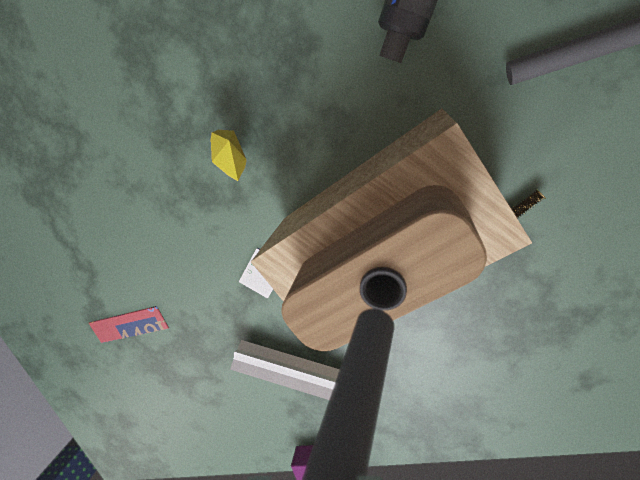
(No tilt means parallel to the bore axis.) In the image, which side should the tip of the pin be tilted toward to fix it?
Left
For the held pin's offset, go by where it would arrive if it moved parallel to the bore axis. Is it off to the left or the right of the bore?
left
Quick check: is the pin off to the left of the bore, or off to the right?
It's off to the left.
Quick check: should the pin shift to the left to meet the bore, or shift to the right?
It should shift to the right.
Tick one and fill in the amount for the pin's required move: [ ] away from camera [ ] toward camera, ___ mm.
Away from camera, 7.8 mm
